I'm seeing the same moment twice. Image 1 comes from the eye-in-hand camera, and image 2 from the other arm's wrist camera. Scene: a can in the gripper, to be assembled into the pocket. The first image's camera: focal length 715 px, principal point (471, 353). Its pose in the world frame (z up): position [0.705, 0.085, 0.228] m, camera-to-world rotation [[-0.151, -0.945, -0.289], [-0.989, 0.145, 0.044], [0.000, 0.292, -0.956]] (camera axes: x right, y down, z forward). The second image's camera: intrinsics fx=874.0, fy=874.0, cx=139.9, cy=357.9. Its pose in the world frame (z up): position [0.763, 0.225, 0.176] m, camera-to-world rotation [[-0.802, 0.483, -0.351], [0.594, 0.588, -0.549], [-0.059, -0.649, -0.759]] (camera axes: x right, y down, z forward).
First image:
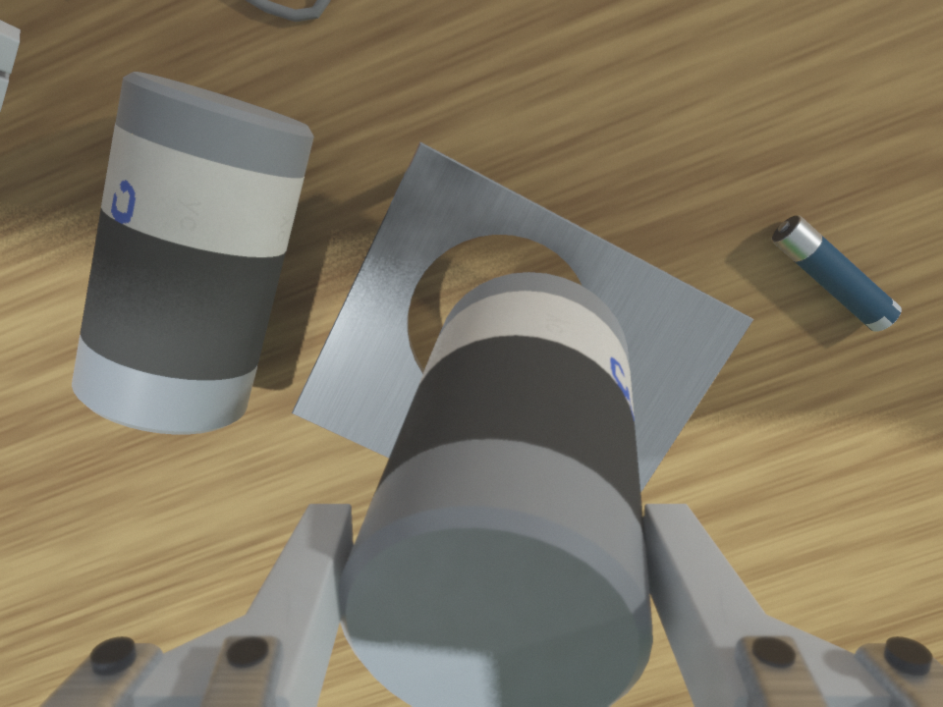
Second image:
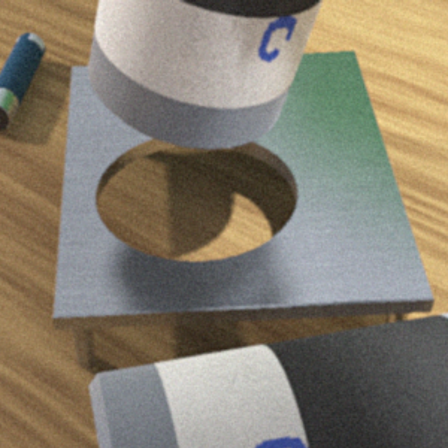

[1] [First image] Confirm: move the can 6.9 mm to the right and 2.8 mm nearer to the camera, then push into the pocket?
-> No. That move goes the wrong way. Swing the can's rear end 11° to the right and 10° nearer to the camera, pivoting on its leading end. Shift the can 6.9 mm to the left and 2.8 mm nearer to the camera. Then guide it straight in.
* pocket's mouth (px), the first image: (498, 326)
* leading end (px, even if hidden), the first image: (531, 356)
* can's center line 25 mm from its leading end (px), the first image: (523, 411)
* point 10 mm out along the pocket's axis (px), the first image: (500, 336)
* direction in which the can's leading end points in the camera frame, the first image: [0.15, -0.48, 0.87]
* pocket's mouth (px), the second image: (195, 191)
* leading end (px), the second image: (183, 91)
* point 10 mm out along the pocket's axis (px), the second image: (195, 159)
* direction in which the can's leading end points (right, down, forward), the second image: [-0.19, 0.61, 0.77]
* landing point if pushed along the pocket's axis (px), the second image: (185, 174)
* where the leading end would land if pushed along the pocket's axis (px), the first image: (524, 330)
